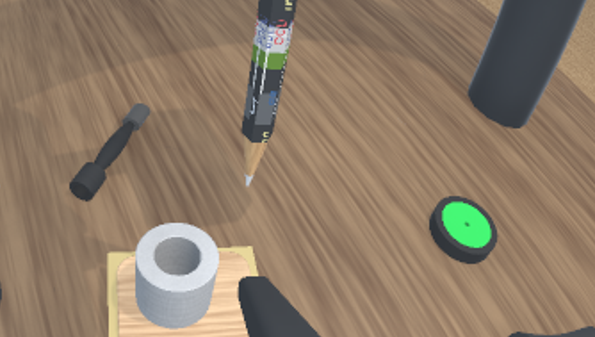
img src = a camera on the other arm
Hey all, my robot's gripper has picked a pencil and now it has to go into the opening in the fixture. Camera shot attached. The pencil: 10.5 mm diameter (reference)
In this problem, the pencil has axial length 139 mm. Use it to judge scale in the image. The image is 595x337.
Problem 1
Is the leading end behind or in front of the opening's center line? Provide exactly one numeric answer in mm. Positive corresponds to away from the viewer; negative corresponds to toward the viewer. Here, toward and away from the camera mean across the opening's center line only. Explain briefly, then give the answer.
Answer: Leading end at (247, 185), opening at (177, 255)
Gap along the axis ≈ 24.4 mm
Pushed straight in, it lands at (237, 227)
Its miss has a component of 37.3 px away from the viewer
Scale that way ≈ 2.08 px/mm
Offset = 37.3 / 2.08 = 17.9 mm
Answer: 17.9
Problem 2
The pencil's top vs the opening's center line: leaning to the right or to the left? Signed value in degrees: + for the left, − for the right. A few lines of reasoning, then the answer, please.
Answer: Leading end at (247, 185)
50 mm back along its center line: (267, 70)
If it were straight, that would be at (270, 69)
The difference has a component of 2.7 px to the left
At about 3.39 px/mm, that's 2.7 / 3.39 = 0.8 mm
Its top leans asin(0.8 / 50) = 1° that way, so its leading end points to the right
Answer: 1
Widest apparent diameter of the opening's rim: 47 px
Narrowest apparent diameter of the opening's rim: 38 px
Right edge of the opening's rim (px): (200, 258)
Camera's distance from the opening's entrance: 19.8 cm
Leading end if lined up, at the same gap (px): (181, 213)
